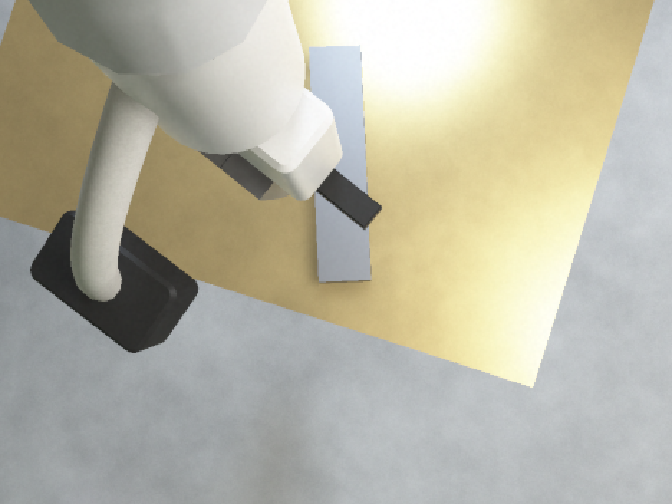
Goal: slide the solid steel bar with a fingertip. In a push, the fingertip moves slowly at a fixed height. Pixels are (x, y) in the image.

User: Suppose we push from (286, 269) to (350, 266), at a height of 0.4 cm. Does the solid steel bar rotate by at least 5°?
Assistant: Yes
